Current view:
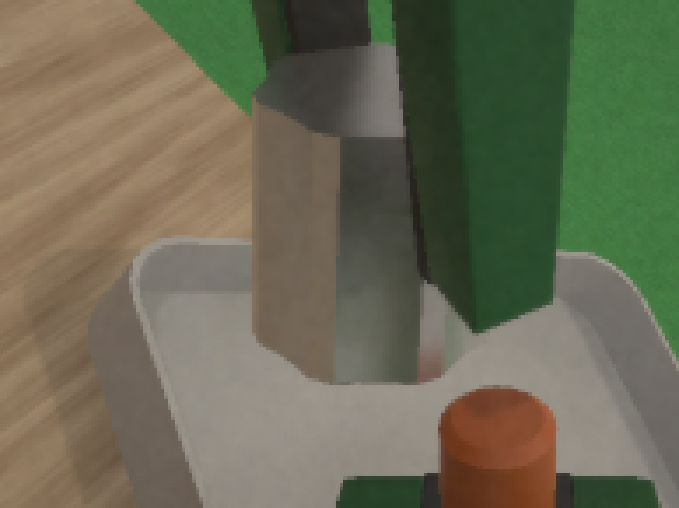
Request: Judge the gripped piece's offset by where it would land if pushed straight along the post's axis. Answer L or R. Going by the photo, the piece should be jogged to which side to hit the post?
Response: R

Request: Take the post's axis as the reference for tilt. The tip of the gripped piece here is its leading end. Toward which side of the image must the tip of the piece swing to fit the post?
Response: Right

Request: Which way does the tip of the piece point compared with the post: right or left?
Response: Left

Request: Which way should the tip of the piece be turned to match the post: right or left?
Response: Right

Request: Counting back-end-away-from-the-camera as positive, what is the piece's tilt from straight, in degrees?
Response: 8 degrees

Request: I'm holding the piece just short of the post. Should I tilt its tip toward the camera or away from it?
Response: Away from the camera.

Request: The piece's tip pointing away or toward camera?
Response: toward

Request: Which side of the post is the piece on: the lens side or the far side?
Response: the far side

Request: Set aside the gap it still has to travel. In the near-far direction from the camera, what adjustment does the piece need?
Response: Move it nearer the camera.
